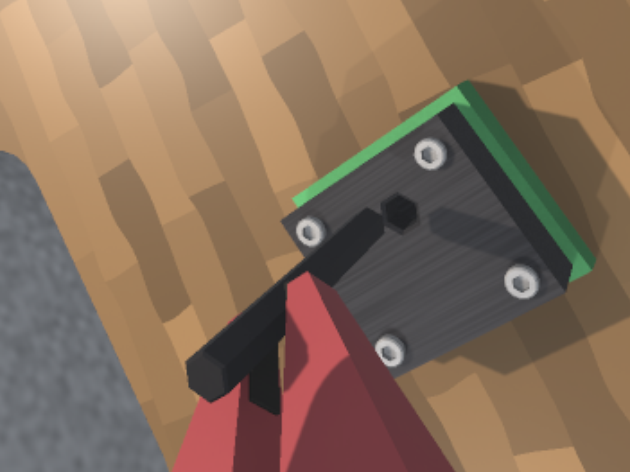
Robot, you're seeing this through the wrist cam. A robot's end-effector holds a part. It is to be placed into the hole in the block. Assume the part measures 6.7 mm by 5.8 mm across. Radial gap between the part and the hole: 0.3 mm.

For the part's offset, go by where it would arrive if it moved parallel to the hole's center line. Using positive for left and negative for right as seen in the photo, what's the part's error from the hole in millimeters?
+2.7 mm
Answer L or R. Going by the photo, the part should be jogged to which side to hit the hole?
R
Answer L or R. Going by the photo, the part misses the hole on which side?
L
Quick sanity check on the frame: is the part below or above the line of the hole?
Above
